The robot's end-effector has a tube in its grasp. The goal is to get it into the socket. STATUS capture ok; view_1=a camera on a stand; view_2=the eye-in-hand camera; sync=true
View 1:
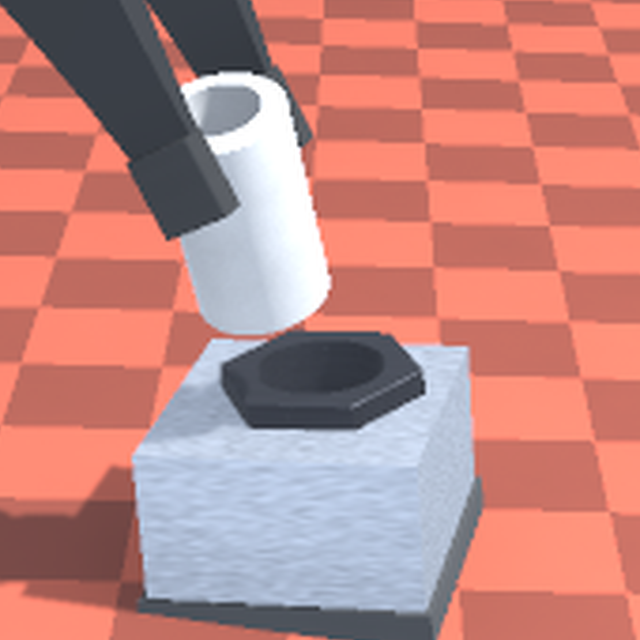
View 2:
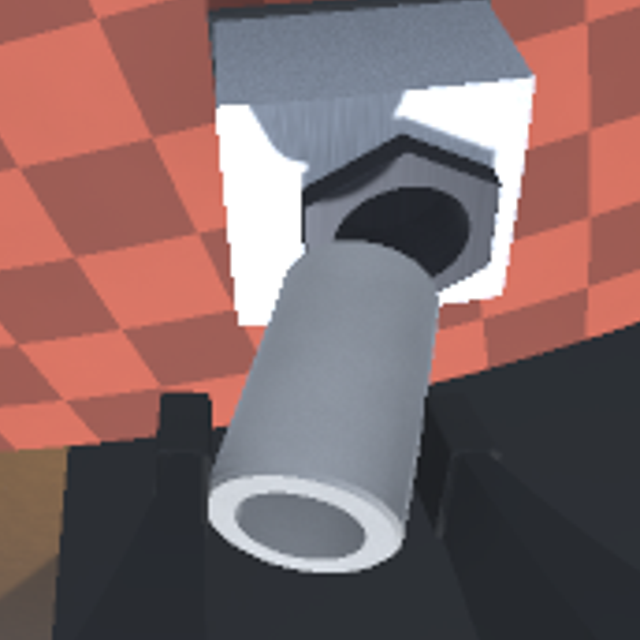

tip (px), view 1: (264, 291)
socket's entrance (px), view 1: (320, 366)
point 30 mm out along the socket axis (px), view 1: (313, 269)
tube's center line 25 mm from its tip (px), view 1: (245, 221)
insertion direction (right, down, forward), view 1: [0.05, 0.94, 0.33]
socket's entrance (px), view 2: (402, 240)
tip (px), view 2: (359, 301)
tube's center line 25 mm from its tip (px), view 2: (339, 381)
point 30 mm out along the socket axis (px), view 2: (424, 323)
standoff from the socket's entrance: 29.6 mm
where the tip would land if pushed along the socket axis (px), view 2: (342, 218)
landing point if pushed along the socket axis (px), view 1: (271, 388)
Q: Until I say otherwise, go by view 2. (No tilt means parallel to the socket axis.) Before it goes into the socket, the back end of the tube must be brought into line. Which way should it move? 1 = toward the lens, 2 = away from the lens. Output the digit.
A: 2
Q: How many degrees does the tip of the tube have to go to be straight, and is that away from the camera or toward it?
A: 7°, toward the camera
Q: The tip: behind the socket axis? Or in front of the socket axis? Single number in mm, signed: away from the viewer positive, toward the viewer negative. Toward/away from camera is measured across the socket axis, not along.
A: -13.3
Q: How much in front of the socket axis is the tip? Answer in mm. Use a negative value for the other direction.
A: 13.3
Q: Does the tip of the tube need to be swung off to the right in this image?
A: No.
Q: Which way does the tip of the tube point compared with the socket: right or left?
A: Right
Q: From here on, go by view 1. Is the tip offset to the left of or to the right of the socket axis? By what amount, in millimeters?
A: 14.3 mm left
